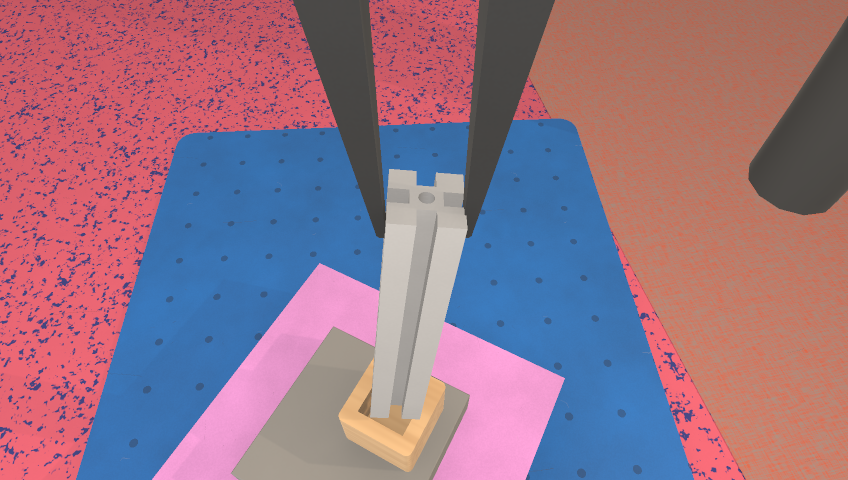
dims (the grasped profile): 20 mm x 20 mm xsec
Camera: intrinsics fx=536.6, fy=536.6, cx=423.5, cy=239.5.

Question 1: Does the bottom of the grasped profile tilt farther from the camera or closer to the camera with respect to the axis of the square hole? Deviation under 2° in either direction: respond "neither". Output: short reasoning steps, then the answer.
Bottom at (395, 395)
50 mm back along its center line: (405, 330)
If it were straight, that would be at (389, 342)
The difference has a component of 10.0 px farther from the camera
At about 2.67 px/mm, that's 10.0 / 2.67 = 3.7 mm
Its upper end leans asin(3.7 / 50) = 4° that way, so its bottom points closer to the camera
So: Closer
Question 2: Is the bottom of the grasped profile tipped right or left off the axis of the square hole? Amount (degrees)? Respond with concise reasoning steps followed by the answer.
Bottom at (395, 395)
50 mm back along its center line: (405, 330)
If it were straight, that would be at (389, 342)
The difference has a component of 17.4 px right
At about 2.93 px/mm, that's 17.4 / 2.93 = 5.9 mm
Its upper end leans asin(5.9 / 50) = 7° that way, so its bottom points left
So: Left, 7°
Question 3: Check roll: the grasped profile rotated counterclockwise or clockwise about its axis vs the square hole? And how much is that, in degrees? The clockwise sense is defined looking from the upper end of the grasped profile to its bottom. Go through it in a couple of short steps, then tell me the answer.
Across its bottom, its midline runs from (371, 393) to (419, 396)
Matched to the square hole, that would run from (375, 383) to (417, 406)
So it's rolled about 28° counterclockwise
So: Counterclockwise, 28°
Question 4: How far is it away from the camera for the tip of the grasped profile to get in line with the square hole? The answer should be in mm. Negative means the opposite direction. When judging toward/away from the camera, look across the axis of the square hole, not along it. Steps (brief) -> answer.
Bottom at (395, 395), square hole at (392, 400)
Gap along the axis ≈ 3.7 mm
Pushed straight in, it lands at (396, 398)
Its miss has a component of 2.2 px farther from the camera
Scale that way ≈ 2.34 px/mm
Offset = 2.2 / 2.34 = 0.9 mm
So: -0.9
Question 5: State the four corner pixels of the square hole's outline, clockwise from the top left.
(383, 368), (427, 390), (402, 436), (357, 411)
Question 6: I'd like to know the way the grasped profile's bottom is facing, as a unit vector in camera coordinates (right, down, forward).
[-0.11, 0.66, 0.74]
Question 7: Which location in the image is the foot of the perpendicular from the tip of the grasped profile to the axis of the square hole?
(392, 397)
